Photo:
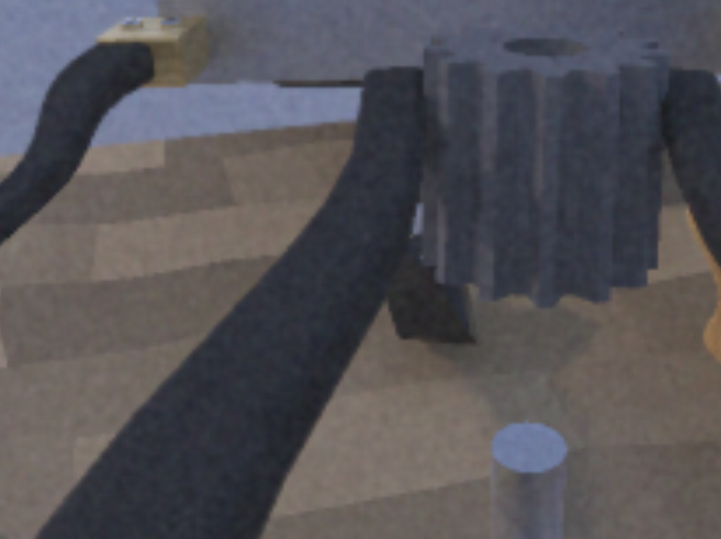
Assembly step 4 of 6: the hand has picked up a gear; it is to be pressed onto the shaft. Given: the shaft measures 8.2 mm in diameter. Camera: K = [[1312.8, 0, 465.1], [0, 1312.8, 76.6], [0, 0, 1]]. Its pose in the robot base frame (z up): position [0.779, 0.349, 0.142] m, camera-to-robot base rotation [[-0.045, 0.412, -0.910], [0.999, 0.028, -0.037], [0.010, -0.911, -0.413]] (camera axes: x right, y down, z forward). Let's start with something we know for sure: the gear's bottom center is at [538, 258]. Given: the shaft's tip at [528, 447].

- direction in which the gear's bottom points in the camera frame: [-0.02, 0.97, 0.24]
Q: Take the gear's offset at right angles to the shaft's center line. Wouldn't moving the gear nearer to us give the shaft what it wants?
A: No
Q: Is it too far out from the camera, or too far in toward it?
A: Too far in toward the camera, 1.5 mm.
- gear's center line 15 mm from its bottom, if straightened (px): [543, 125]
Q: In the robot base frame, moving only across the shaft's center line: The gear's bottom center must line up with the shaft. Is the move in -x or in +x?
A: -x
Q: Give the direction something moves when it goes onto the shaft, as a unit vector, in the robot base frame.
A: [0.00, 0.00, -1.00]
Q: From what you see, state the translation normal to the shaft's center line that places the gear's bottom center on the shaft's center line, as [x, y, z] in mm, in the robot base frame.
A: [-1.5, -0.2, 0.0]
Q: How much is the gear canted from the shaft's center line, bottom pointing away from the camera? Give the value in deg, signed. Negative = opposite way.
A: -10
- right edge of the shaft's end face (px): [566, 449]
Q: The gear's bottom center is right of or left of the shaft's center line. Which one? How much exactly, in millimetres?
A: 0.3 mm right
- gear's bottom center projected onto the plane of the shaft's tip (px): [531, 456]
